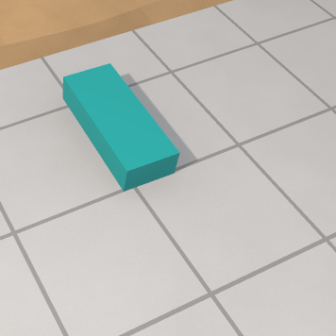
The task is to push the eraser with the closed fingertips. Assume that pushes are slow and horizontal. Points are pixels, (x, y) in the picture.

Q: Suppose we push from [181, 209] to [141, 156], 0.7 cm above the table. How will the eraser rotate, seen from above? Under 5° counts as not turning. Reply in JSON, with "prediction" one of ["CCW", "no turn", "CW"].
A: {"prediction": "no turn"}
